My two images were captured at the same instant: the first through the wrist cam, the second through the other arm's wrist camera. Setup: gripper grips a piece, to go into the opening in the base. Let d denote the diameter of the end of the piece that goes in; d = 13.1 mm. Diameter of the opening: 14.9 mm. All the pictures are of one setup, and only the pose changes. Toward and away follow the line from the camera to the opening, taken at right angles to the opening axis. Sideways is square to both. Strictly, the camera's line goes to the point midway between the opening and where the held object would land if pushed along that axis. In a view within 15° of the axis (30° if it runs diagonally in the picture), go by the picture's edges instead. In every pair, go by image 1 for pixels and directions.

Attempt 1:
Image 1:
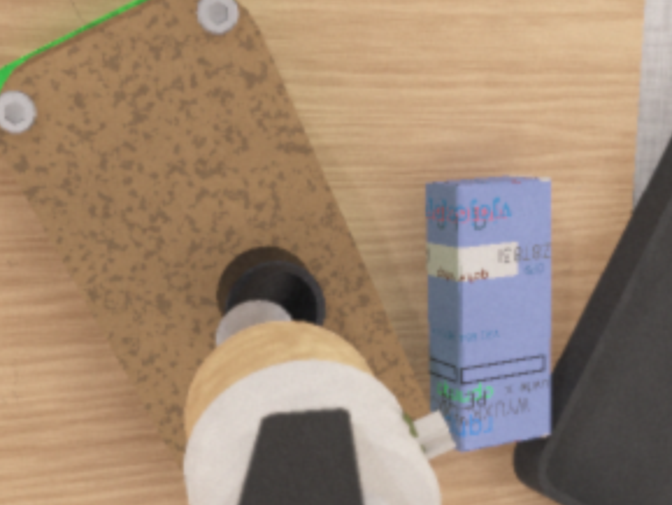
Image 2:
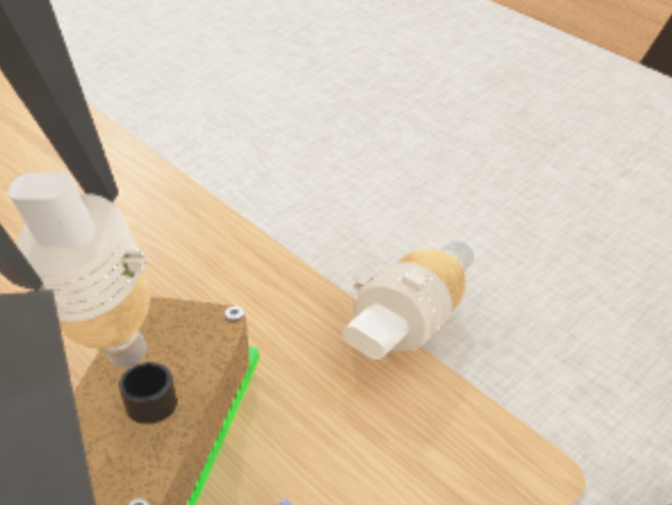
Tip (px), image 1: [254, 334]
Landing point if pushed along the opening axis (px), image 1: [246, 316]

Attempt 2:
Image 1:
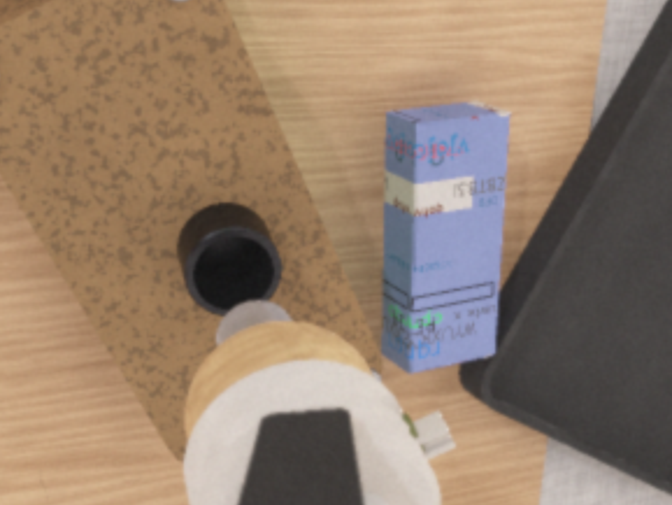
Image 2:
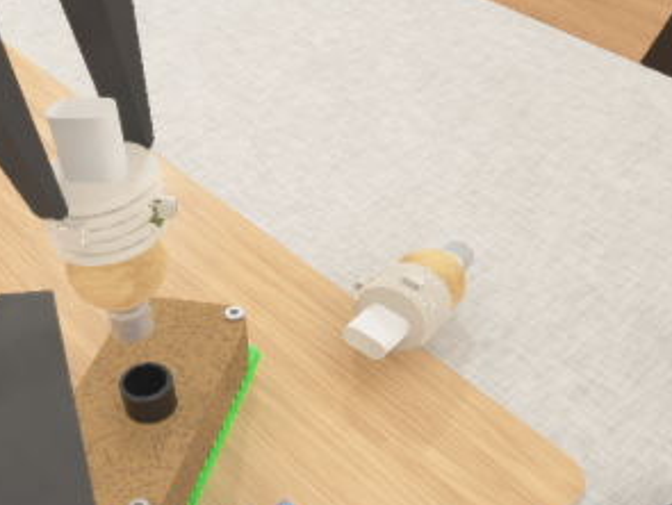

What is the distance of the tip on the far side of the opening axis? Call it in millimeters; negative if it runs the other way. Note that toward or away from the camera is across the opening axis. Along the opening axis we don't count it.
0
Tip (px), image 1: [254, 334]
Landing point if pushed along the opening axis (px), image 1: [233, 273]

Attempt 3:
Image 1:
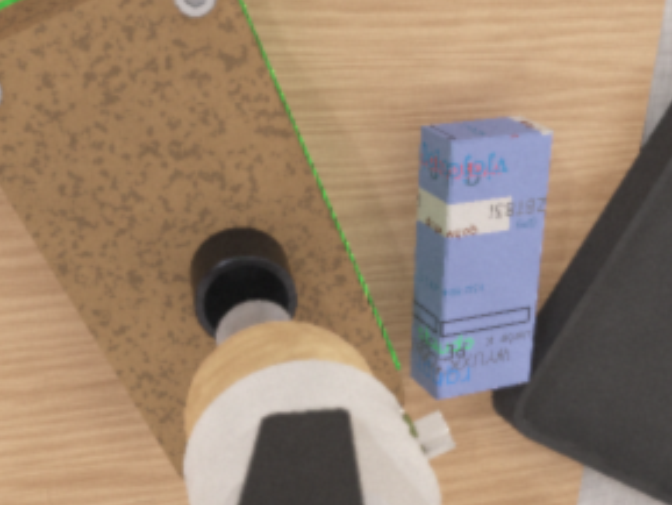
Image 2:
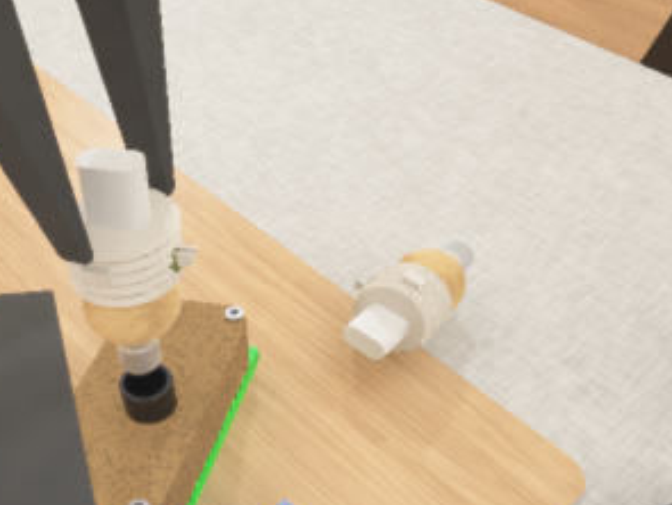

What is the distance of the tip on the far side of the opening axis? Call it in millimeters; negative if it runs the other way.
0
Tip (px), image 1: [254, 334]
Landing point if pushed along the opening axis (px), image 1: [248, 305]

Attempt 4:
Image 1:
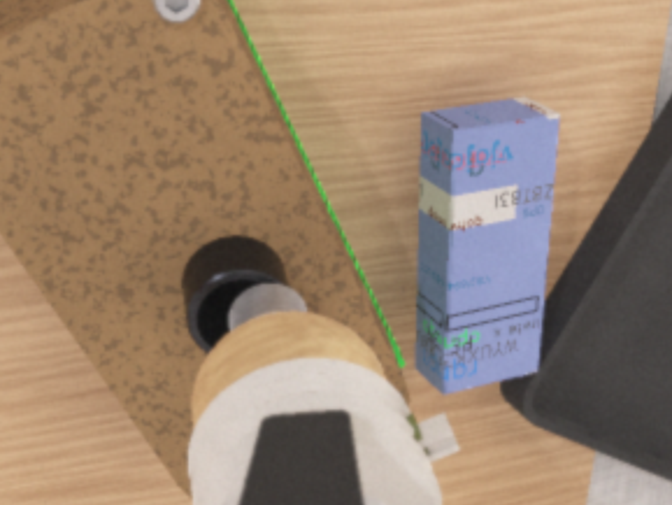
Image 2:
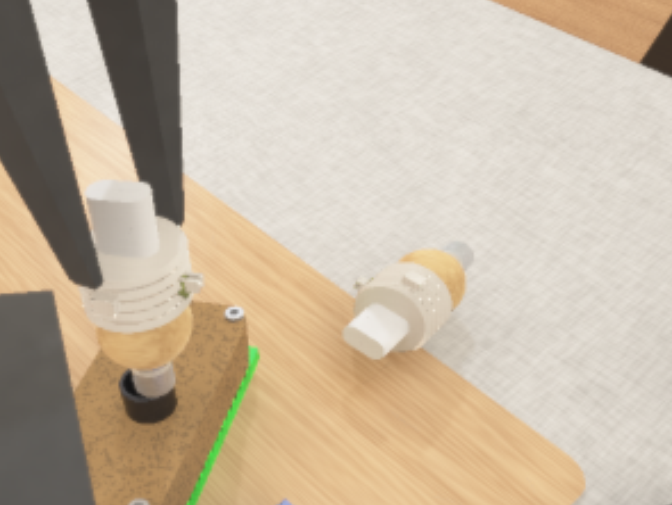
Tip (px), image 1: [267, 316]
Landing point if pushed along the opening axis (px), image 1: [267, 313]

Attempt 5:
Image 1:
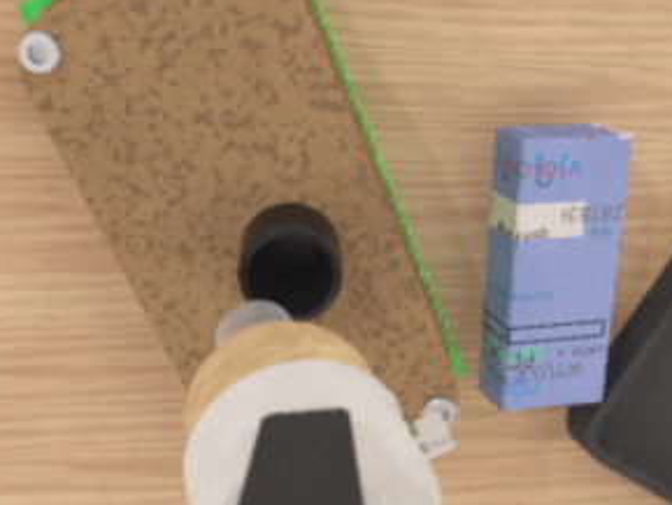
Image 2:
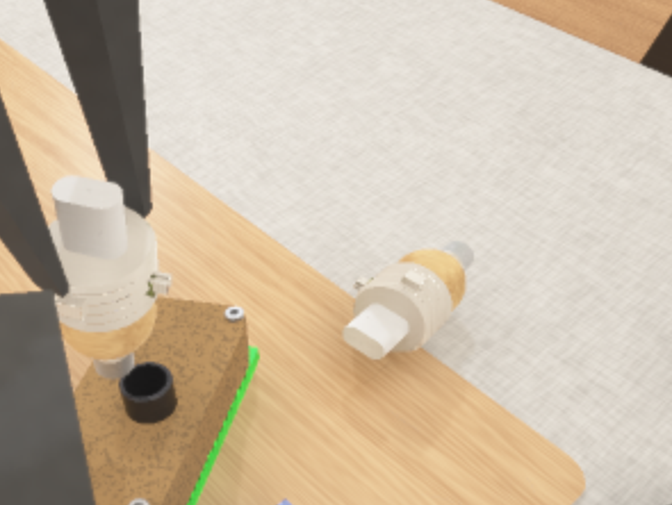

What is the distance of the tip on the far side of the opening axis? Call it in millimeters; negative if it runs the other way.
6
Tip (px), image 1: [254, 334]
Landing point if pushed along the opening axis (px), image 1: [256, 309]

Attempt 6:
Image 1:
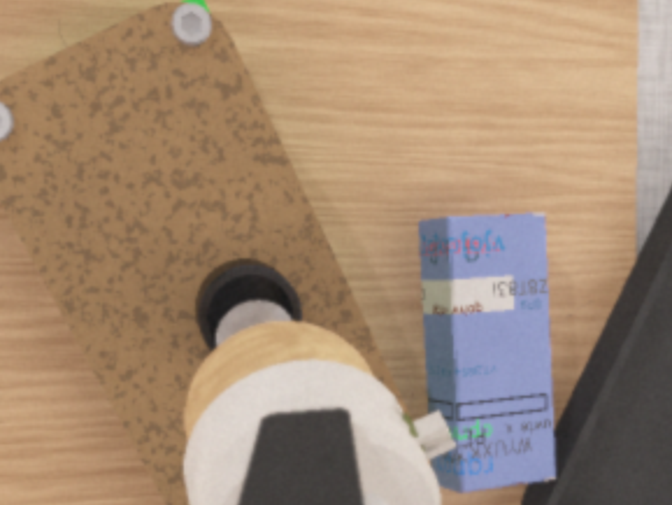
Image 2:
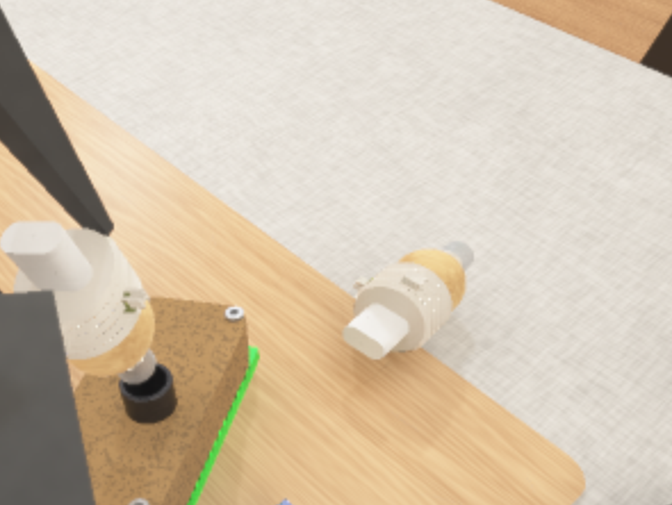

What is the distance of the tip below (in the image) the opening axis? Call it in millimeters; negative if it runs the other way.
2
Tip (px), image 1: [254, 334]
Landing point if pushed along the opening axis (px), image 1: [250, 326]
